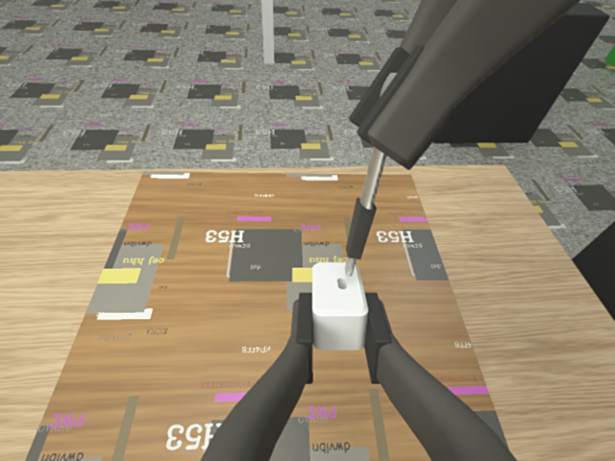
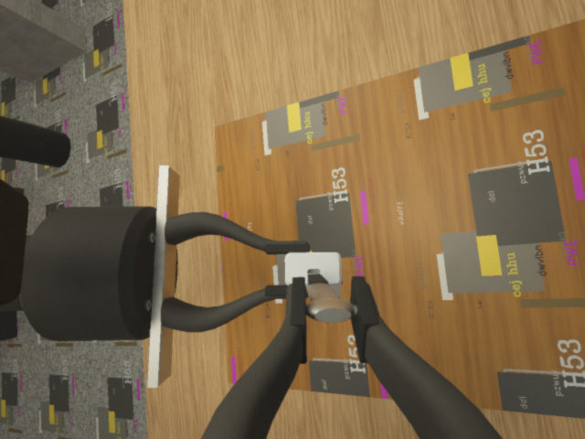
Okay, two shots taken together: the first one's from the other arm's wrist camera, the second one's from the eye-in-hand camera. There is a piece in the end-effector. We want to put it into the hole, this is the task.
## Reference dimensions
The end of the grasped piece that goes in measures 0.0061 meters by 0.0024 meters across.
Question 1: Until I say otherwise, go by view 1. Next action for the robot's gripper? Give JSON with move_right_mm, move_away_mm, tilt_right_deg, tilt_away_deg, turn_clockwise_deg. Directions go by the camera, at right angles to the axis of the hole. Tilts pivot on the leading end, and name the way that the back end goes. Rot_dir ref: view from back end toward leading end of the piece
{"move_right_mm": -1.9, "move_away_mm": 0.4, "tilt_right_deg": -10, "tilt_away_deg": -5, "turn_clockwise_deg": 0}
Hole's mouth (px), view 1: [342, 283]
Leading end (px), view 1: [348, 272]
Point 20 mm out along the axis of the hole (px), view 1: [344, 232]
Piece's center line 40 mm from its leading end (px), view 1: [378, 156]
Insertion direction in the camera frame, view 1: [0.01, 0.89, 0.46]
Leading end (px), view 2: [313, 275]
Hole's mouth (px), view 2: [313, 272]
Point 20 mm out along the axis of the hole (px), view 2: [315, 272]
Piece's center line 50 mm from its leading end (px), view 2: [327, 304]
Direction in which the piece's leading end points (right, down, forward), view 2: [-0.04, -0.03, 1.00]
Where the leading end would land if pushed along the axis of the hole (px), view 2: [312, 275]
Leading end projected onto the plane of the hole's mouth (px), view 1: [347, 284]
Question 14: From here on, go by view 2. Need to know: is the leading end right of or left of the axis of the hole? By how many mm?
Left, 1 mm
